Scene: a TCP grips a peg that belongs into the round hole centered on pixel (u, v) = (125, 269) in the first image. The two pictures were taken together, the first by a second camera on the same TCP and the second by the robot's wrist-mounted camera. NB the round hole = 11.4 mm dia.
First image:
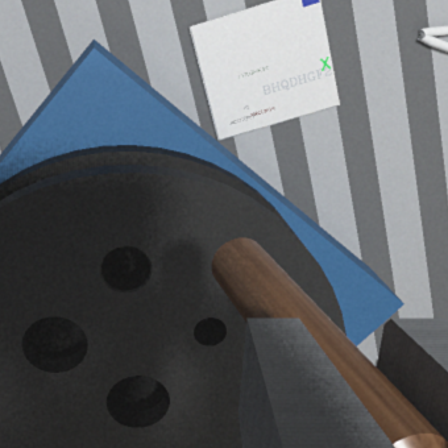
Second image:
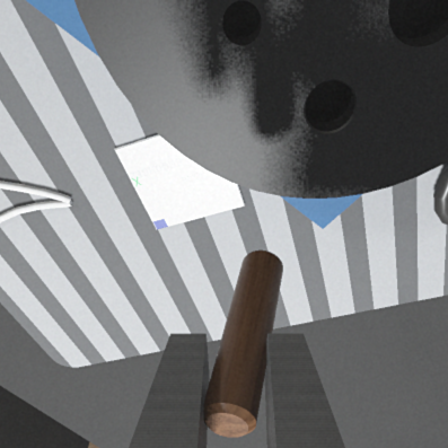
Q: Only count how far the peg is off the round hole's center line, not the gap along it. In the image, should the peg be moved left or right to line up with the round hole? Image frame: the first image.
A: Left
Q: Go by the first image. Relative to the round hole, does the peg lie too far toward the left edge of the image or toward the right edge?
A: It lies too far toward the right edge.
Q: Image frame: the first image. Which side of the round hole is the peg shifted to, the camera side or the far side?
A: The camera side, 15.0 mm.
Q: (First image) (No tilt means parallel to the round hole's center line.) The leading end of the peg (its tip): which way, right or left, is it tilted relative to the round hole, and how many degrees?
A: Left, 9°
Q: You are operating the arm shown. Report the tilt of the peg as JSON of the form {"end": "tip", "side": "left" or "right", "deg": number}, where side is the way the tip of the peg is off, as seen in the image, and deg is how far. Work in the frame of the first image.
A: {"end": "tip", "side": "left", "deg": 9}
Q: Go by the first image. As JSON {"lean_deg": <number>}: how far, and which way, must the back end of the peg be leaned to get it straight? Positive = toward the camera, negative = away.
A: {"lean_deg": 4}
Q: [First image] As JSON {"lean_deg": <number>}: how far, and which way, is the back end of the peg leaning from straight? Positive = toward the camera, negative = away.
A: {"lean_deg": -4}
